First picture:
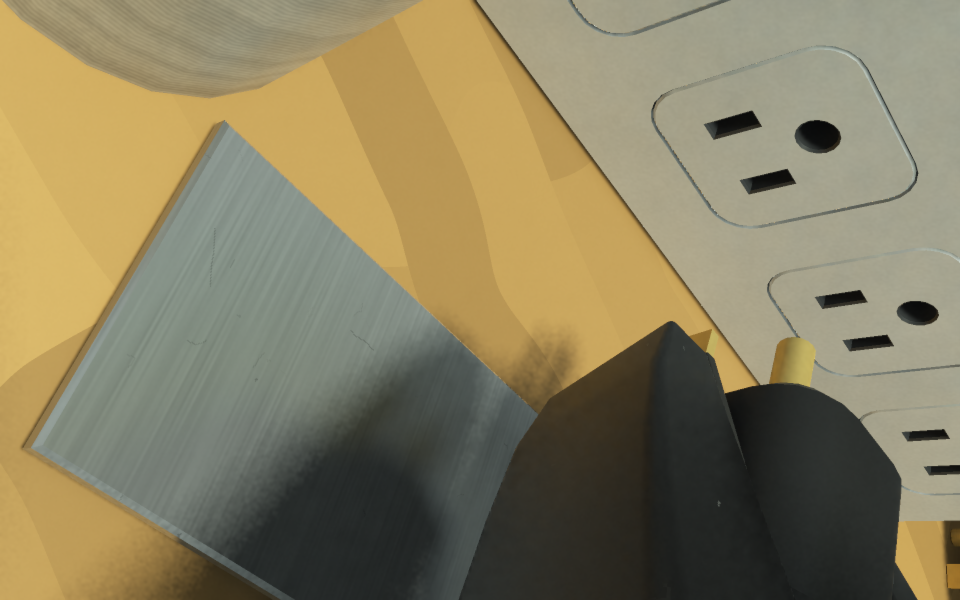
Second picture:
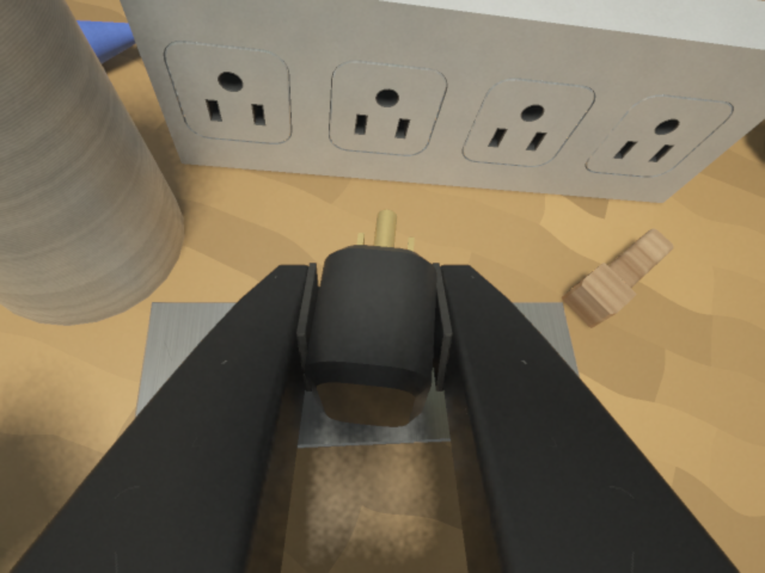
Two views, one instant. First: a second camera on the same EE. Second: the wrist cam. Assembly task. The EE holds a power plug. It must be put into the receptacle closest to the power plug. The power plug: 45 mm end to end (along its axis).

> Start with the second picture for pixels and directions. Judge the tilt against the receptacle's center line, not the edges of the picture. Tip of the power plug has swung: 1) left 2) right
2

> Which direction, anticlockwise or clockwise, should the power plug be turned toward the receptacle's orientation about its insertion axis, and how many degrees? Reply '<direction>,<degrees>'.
clockwise,7.4

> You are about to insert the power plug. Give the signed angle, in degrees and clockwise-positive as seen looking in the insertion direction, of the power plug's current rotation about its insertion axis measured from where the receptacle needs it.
-7.4°

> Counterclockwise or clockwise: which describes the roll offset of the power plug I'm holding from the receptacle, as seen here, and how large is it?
Counterclockwise, 7.4°.

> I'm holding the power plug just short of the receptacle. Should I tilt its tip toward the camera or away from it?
Toward the camera.

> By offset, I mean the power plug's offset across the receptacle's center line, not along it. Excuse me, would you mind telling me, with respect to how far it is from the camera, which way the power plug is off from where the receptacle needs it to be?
Too near the camera

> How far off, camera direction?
3.8 mm too close to the camera.

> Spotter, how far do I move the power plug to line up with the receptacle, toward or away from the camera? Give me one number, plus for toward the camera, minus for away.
-3.8 mm
